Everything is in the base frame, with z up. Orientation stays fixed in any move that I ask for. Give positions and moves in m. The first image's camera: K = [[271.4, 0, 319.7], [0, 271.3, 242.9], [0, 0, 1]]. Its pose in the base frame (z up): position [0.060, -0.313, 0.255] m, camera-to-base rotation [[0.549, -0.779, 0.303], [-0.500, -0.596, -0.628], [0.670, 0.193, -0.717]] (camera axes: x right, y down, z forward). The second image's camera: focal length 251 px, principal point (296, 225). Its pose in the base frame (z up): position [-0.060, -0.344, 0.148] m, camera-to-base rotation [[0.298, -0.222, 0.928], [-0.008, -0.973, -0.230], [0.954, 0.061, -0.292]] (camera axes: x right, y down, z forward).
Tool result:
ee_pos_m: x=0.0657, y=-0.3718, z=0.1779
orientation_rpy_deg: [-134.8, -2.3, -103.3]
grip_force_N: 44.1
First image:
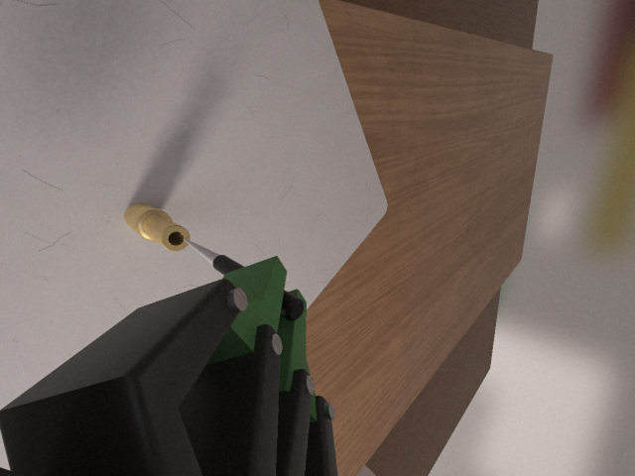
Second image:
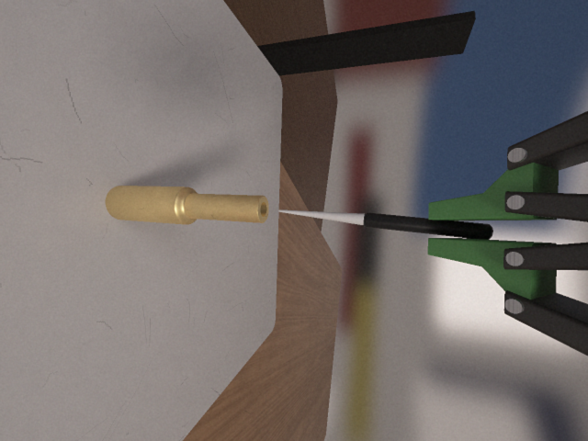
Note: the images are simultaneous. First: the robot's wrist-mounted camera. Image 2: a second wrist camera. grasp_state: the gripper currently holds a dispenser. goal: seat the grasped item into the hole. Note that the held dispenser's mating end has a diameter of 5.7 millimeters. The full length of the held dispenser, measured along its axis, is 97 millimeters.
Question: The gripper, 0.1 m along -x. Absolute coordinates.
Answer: x=-0.0343, y=-0.3718, z=0.1779
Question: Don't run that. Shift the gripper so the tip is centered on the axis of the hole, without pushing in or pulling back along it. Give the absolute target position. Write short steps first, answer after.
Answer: Now at x=0.0657, y=-0.3718, z=0.1779
Move by x=-0.0020, y=0.0008, z=0.0000
x: 0.0657 - 0.0020 = 0.0637
y: -0.3718 + 0.0008 = -0.3710
z: 0.1779 + 0.0000 = 0.1779
=> x=0.0637, y=-0.3710, z=0.1779
